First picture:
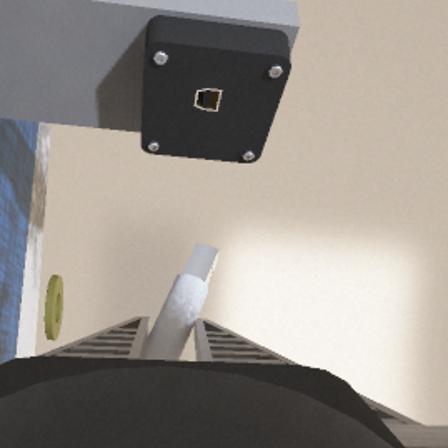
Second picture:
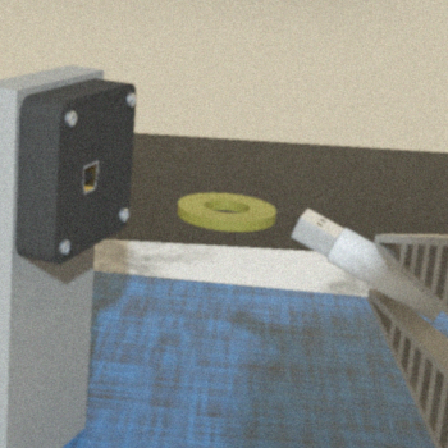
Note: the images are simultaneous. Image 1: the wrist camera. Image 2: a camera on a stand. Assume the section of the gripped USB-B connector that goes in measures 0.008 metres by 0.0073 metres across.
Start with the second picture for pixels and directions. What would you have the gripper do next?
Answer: Tilt the gripped USB-B connector's tail end 19 deg up in the image and 7 deg closer to the camera, pivoting on its tip. Twist it 4 deg clockwise, as seen from its tail end. Shift the gripped USB-B connector 1.9 mm up in the image and 3.9 mm farther from the camera. Then guide it straight in.
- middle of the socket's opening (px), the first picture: (207, 99)
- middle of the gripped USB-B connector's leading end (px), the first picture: (207, 251)
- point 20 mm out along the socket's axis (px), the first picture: (207, 139)
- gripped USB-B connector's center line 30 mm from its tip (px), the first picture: (169, 336)
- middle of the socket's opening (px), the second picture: (90, 177)
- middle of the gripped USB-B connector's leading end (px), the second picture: (298, 223)
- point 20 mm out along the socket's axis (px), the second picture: (147, 188)
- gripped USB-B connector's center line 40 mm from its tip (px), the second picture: (424, 294)
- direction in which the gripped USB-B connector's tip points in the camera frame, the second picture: [-0.84, -0.49, 0.22]
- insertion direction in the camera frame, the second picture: [-0.92, -0.17, 0.36]
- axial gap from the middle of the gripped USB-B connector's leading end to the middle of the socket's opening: 69.6 mm
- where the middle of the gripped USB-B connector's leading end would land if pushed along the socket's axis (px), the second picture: (83, 182)
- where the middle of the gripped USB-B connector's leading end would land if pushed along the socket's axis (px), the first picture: (207, 89)

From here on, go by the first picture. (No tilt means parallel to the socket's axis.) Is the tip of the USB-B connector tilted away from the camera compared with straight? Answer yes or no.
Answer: yes

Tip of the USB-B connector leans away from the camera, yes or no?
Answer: Yes

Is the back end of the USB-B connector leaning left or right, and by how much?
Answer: Left, 20°

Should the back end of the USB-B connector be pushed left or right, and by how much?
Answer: Right, 20°
